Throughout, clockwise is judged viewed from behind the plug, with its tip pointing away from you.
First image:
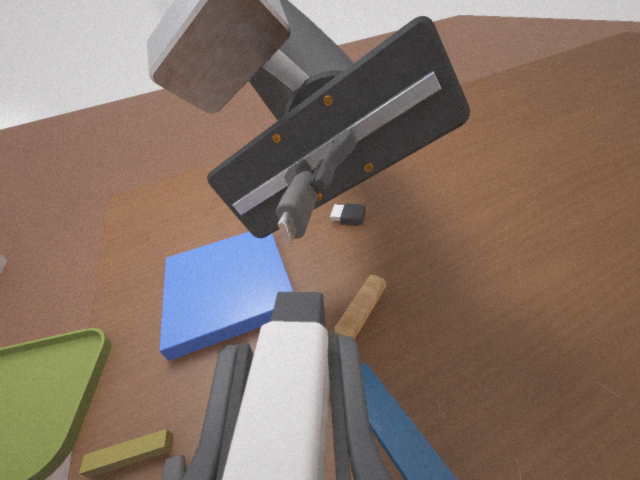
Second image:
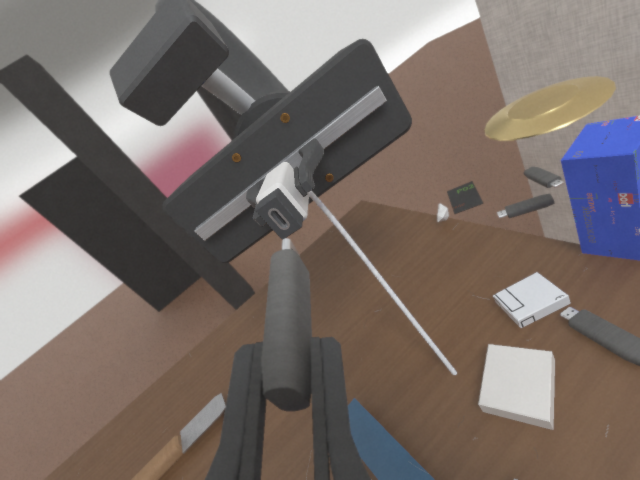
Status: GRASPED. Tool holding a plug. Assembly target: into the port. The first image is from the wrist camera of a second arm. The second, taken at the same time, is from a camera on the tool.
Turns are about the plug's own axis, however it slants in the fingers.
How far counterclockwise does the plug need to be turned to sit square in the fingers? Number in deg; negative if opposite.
-17.0
